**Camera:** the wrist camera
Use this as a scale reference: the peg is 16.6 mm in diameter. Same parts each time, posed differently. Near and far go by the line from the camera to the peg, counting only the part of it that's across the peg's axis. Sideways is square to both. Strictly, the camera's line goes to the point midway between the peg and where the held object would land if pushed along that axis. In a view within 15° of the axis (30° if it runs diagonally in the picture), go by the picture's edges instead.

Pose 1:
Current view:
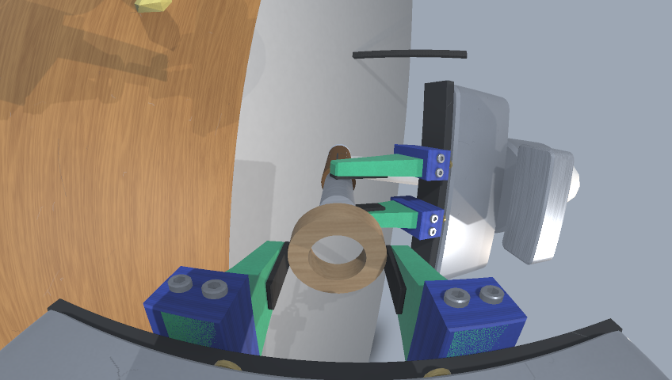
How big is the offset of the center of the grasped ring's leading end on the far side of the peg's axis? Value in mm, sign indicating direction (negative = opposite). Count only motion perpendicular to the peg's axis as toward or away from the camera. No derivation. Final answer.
7.3

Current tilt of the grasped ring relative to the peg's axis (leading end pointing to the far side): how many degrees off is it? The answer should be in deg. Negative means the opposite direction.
-9.3

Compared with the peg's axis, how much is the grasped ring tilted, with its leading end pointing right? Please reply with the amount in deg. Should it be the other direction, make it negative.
-0.7

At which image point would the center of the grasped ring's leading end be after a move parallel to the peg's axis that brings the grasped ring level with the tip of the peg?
(337, 229)

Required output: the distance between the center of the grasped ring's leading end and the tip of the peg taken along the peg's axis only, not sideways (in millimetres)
14.2 mm

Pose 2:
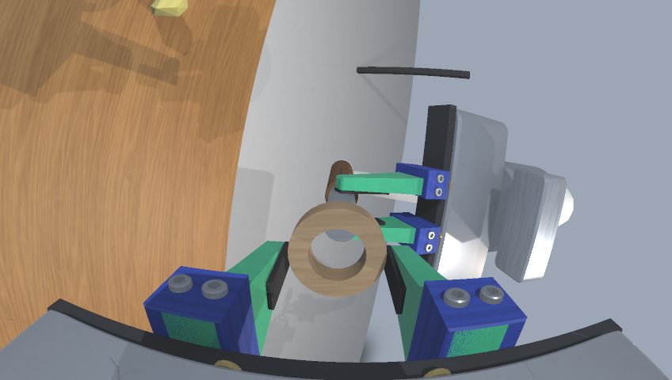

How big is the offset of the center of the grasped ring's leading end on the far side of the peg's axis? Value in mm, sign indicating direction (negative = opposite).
1.3

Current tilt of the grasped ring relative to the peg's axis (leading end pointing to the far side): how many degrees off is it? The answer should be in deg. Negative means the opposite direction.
0.1

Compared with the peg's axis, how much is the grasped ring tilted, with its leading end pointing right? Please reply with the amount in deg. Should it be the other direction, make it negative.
0.4

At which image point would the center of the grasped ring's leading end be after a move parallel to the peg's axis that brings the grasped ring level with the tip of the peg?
(338, 228)

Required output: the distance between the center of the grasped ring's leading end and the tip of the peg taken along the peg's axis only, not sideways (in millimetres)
19.2 mm

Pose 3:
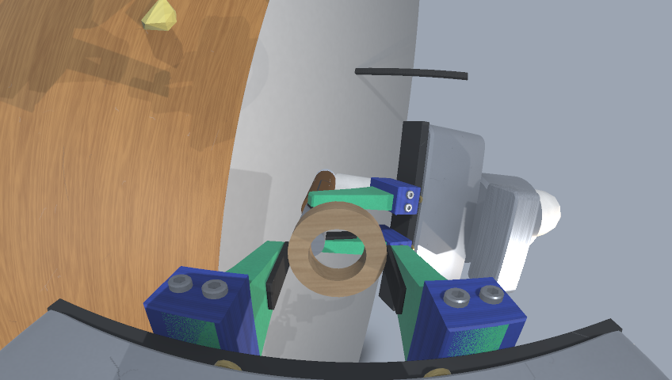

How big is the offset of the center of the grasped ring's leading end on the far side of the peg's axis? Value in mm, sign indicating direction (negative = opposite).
-12.3

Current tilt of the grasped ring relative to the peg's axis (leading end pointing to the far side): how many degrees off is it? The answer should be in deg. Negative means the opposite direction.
0.0

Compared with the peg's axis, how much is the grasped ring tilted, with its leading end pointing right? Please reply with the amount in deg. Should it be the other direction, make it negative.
0.0

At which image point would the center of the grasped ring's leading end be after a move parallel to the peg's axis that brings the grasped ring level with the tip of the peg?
(338, 223)

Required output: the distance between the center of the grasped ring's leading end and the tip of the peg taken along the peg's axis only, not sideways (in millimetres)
25.0 mm

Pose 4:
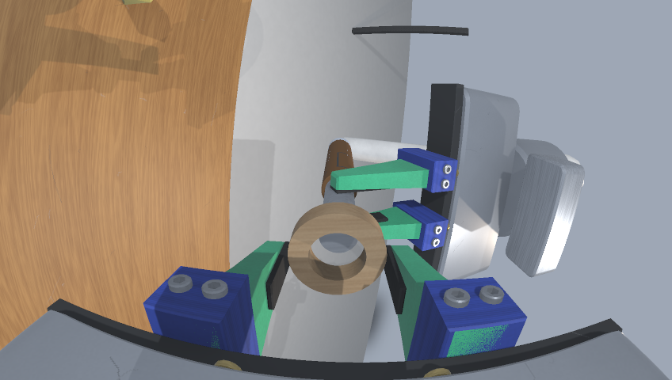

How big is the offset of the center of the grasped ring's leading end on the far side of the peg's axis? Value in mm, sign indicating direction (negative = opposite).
0.0

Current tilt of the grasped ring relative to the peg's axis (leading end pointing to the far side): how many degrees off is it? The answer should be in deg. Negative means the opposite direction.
0.0

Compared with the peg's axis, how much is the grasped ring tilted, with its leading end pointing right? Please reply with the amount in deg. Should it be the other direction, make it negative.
0.0

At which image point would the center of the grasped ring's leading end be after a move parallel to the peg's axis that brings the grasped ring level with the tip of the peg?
(337, 236)

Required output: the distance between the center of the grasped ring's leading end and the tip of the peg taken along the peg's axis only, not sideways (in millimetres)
5.9 mm

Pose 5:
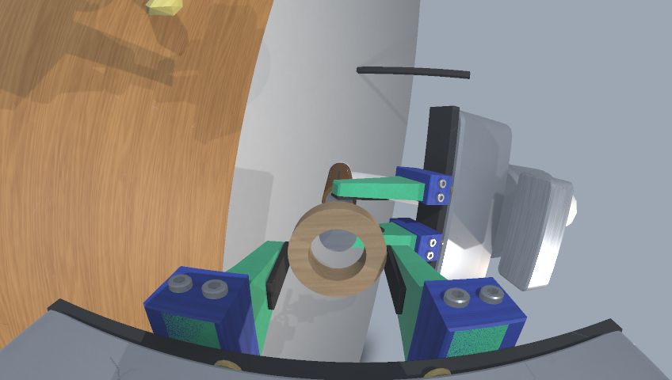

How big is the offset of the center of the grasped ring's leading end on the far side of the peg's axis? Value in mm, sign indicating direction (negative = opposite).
0.0

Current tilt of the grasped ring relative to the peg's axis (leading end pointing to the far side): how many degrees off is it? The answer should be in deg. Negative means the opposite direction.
0.0

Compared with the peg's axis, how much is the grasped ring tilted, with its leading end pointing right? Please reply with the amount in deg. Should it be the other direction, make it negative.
0.0

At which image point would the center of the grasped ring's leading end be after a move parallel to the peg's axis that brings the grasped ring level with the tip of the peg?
(337, 234)

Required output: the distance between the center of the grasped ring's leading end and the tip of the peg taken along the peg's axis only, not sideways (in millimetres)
11.0 mm

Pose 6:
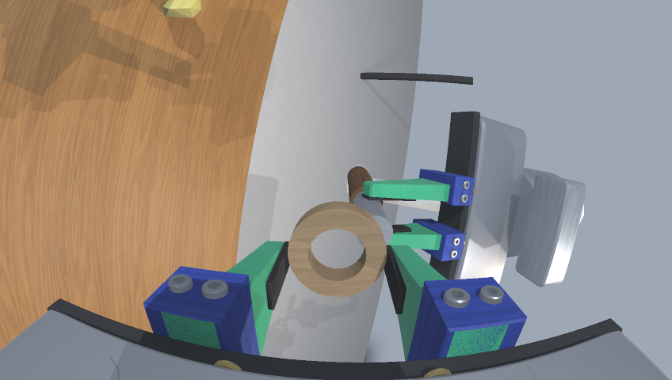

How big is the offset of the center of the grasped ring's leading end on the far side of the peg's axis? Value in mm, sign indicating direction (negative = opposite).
-2.7

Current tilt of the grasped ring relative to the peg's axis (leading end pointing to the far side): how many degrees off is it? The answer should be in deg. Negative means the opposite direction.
-1.2

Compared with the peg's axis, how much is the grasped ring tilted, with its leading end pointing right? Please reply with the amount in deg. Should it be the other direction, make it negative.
-0.3

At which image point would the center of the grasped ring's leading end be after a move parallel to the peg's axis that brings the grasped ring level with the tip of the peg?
(338, 231)

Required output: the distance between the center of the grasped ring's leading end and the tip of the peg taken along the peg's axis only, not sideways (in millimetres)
15.4 mm

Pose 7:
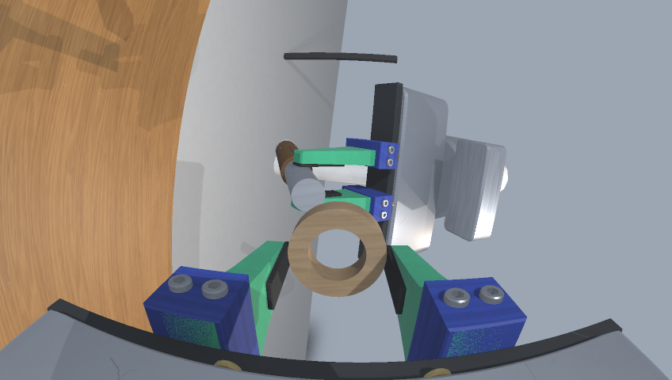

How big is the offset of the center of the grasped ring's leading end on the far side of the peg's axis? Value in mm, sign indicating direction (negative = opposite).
13.7

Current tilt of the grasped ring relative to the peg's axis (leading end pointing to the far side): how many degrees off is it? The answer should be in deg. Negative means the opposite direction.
8.9

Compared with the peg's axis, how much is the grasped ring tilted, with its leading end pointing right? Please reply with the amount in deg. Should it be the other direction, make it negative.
12.2

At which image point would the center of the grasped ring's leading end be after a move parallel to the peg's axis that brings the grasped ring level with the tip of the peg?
(322, 217)

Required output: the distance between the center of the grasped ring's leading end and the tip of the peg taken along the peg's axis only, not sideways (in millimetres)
31.2 mm

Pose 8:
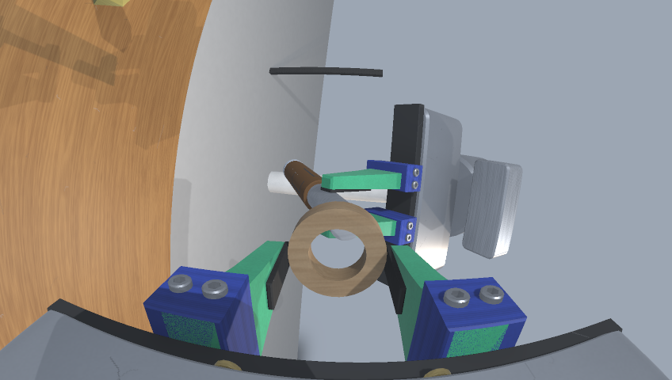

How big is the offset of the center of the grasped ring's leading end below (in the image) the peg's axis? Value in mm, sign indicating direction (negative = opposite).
2.1

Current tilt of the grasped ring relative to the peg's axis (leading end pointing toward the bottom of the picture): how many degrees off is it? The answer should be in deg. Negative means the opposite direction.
-0.1

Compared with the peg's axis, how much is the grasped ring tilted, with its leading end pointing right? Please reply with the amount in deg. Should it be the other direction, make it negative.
18.1

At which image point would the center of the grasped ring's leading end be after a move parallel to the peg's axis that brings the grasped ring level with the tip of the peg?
(326, 230)

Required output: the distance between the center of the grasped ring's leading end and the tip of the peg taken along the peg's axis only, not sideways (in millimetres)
16.7 mm
